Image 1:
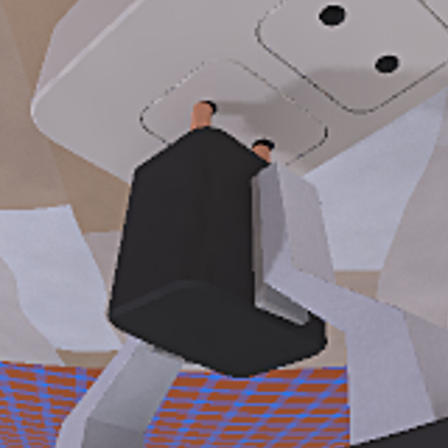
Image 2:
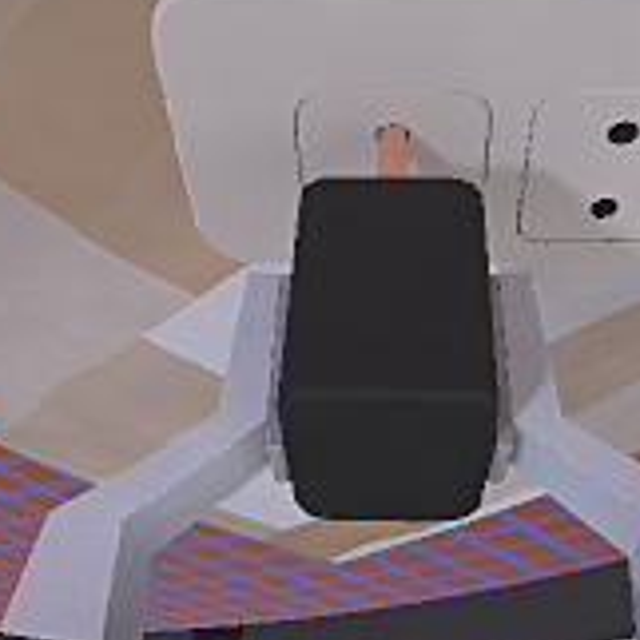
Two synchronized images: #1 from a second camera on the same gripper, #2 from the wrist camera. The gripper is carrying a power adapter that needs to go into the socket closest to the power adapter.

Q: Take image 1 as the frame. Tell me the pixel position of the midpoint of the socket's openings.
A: (235, 128)
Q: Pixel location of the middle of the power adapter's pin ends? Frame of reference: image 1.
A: (232, 129)
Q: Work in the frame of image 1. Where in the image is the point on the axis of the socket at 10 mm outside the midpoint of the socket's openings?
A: (235, 161)
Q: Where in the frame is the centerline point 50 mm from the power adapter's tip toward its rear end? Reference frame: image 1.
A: (219, 324)
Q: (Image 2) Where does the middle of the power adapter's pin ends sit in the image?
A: (392, 175)
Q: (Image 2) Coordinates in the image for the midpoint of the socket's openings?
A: (393, 175)
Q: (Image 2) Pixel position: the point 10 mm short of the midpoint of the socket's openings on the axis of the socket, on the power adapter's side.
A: (393, 222)
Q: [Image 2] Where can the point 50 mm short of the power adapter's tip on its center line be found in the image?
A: (388, 447)
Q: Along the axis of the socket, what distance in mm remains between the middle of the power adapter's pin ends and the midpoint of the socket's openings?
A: 0.8 mm
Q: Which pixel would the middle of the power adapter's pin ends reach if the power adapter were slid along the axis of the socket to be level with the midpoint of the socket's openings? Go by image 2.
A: (392, 171)
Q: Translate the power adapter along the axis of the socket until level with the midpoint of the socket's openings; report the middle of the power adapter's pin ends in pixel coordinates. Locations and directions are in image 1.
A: (232, 126)
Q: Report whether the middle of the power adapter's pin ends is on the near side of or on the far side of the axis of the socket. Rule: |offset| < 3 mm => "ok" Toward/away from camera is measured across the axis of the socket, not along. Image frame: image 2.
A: ok
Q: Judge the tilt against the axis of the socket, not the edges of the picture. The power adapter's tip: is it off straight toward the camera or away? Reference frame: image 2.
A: Away, by 3.6°.
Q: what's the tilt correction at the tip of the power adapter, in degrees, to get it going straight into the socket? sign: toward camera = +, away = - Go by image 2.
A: +3.6°
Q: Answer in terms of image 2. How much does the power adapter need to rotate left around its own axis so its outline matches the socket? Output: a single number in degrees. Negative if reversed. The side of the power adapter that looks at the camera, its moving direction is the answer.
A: 0.3
